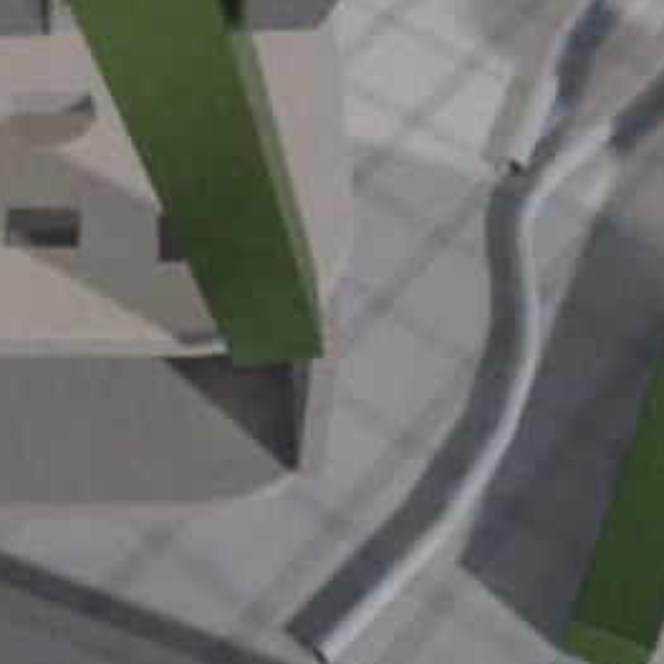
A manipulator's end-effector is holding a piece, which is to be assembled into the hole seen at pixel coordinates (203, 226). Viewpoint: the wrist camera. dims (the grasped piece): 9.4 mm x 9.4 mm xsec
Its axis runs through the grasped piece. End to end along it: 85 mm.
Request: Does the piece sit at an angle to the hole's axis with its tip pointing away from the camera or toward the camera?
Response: Away
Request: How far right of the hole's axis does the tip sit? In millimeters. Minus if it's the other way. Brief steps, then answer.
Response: Tip at (276, 320), hole at (203, 226)
Gap along the axis ≈ 3.8 mm
Pushed straight in, it lands at (274, 341)
Its miss has a component of 77.0 px right
Scale that way ≈ 9.14 px/mm
Offset = 77.0 / 9.14 = 8.4 mm
=> 8.4
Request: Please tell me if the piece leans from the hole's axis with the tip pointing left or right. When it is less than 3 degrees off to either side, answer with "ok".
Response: Right
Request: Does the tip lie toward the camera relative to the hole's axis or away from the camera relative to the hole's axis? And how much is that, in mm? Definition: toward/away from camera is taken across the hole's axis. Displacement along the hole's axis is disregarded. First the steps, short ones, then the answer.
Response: Tip at (276, 320), hole at (203, 226)
Gap along the axis ≈ 3.8 mm
Pushed straight in, it lands at (274, 341)
Its miss has a component of 111.4 px toward the camera
Scale that way ≈ 7.24 px/mm
Offset = 111.4 / 7.24 = 15.4 mm
=> 15.4 mm toward
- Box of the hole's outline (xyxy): [158, 192, 249, 262]
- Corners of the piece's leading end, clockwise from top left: (229, 284), (317, 274), (324, 358), (234, 367)
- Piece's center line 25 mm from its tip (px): (242, 226)
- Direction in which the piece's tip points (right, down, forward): [0.21, 0.39, 0.90]
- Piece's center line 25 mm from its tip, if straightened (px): (289, 162)
